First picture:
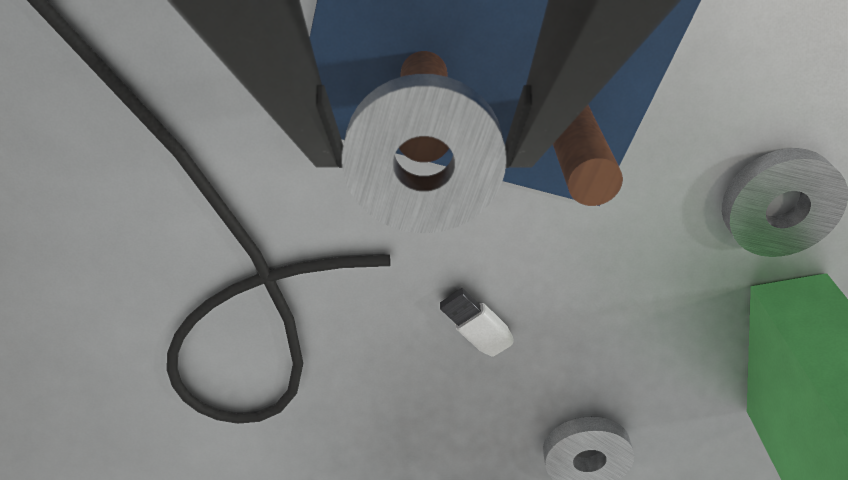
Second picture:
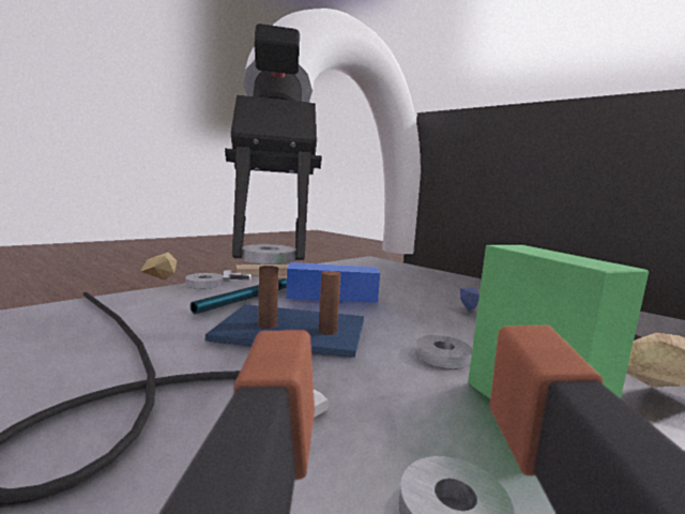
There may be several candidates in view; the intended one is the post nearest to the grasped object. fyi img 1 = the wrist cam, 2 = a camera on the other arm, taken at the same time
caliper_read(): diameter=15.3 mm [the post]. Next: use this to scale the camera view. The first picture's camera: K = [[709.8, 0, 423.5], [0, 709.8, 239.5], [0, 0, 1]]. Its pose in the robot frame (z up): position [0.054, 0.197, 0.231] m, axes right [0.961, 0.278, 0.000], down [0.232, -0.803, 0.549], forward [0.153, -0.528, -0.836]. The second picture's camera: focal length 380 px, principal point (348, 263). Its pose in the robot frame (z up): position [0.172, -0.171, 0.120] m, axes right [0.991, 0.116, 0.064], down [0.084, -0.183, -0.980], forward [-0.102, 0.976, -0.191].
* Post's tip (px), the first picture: (424, 137)
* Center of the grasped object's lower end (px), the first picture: (423, 149)
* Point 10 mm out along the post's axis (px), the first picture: (424, 153)
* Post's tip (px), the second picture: (268, 267)
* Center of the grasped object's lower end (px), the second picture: (269, 259)
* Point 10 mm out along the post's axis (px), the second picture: (269, 255)
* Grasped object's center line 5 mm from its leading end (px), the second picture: (269, 253)
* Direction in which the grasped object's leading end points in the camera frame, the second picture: [-0.06, 0.98, 0.19]
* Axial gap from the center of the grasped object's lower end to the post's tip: 6.7 mm
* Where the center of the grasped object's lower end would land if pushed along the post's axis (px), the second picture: (268, 267)
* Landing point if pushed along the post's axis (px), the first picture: (423, 138)
